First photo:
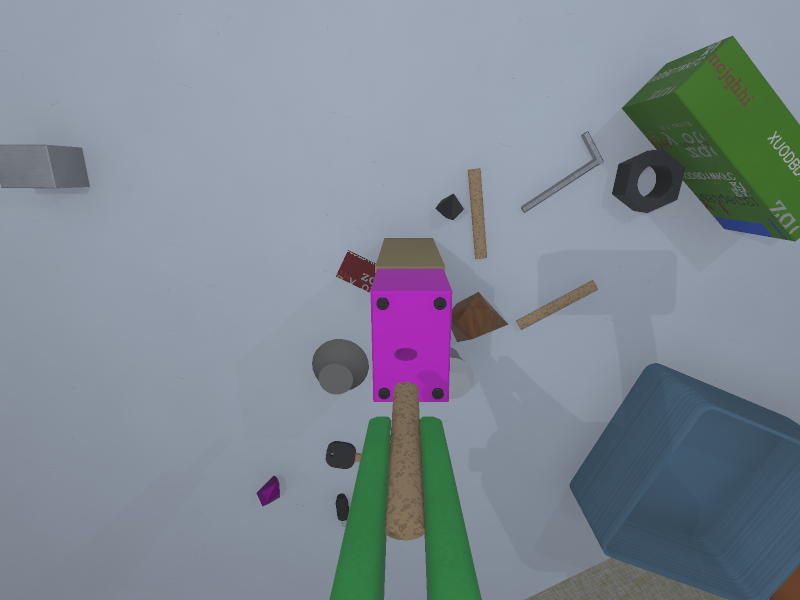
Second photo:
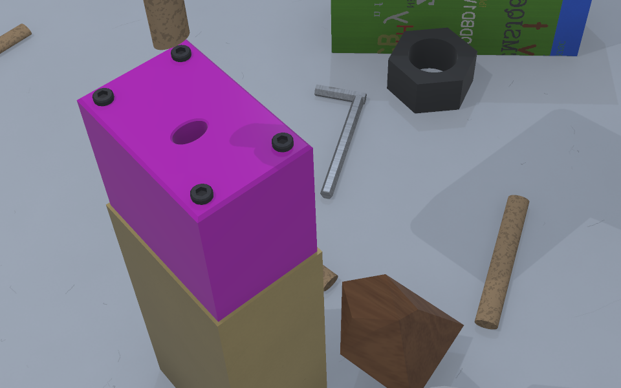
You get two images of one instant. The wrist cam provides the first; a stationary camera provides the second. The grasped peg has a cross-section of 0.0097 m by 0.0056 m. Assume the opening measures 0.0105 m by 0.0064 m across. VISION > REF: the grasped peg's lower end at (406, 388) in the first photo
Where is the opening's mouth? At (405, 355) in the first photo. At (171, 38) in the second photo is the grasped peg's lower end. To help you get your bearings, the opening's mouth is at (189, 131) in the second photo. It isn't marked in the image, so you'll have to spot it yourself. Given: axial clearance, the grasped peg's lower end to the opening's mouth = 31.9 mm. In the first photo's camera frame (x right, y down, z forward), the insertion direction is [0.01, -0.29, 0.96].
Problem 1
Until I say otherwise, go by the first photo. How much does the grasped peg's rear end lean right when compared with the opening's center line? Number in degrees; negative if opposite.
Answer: 0

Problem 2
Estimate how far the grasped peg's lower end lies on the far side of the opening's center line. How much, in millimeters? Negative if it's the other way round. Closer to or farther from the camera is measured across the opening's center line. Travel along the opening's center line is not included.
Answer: 0.0

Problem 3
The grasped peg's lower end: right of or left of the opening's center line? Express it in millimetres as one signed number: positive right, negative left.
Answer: 0.0

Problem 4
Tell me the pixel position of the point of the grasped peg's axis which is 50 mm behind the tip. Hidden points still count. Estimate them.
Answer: (405, 476)

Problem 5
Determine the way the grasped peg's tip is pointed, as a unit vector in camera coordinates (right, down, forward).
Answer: [0.02, -0.29, 0.96]

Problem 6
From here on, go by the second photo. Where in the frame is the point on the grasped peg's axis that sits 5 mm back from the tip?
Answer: (168, 22)

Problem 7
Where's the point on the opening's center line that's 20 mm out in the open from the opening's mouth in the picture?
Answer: (178, 75)

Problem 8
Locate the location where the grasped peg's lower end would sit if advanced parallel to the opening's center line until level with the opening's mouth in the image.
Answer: (189, 131)

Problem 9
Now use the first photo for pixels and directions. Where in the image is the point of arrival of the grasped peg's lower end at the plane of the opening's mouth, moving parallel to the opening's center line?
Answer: (405, 355)
